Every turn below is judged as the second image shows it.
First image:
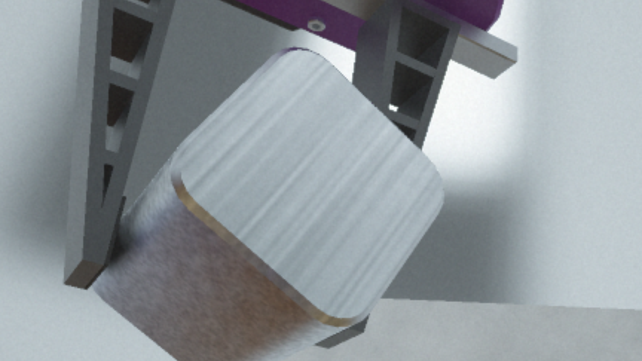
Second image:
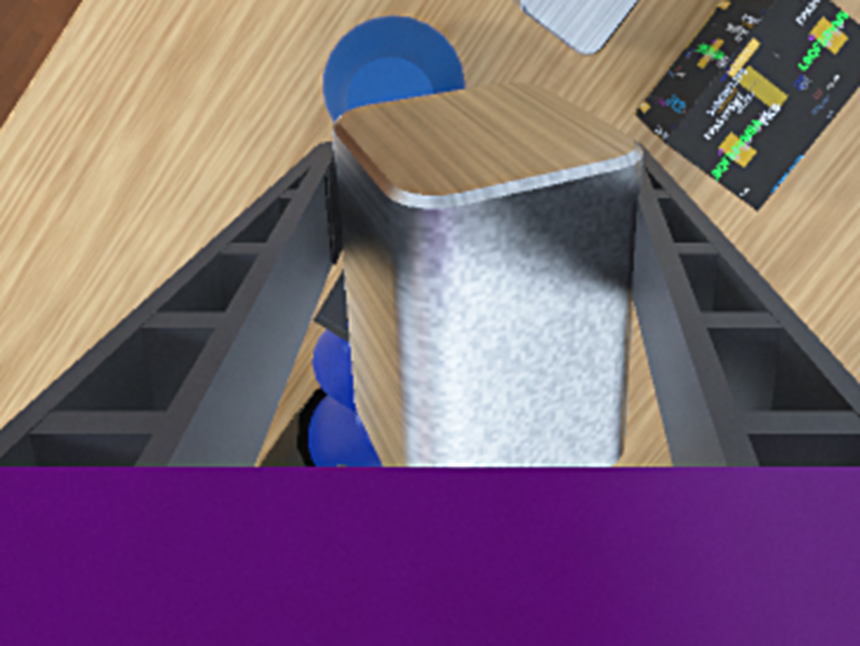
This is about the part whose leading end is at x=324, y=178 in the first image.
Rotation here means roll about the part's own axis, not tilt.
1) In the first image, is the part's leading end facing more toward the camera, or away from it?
toward
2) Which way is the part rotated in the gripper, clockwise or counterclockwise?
counterclockwise
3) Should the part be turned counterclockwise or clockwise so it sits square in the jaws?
clockwise
